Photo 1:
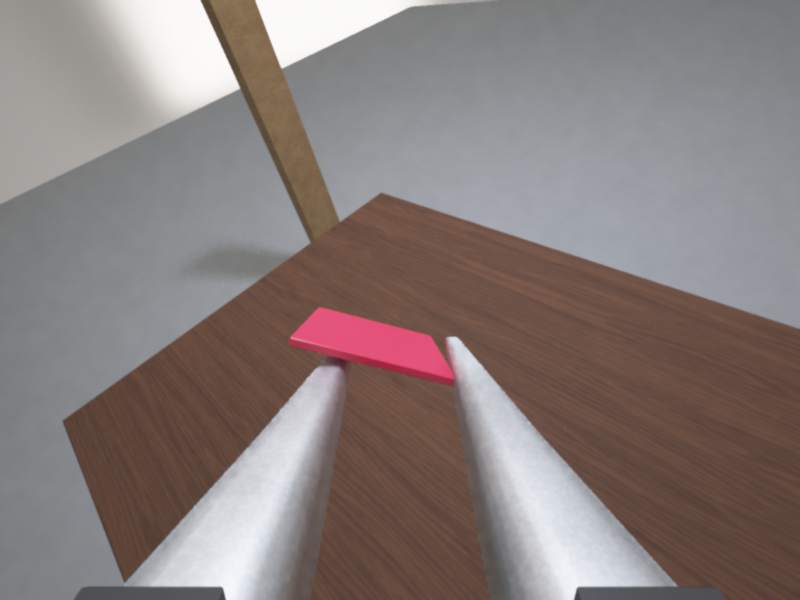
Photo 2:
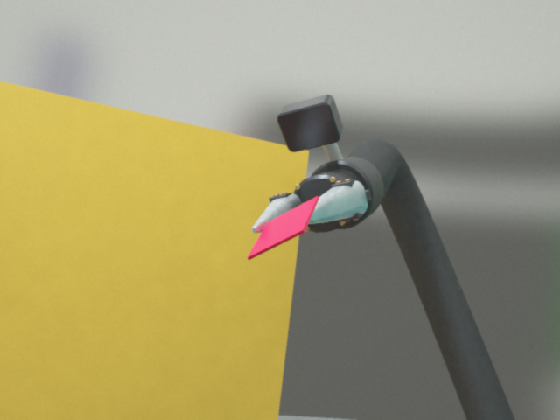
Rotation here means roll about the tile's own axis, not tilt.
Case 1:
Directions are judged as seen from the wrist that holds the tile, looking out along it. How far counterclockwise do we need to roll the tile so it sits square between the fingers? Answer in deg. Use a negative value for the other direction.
15
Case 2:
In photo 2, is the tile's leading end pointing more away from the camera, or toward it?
toward
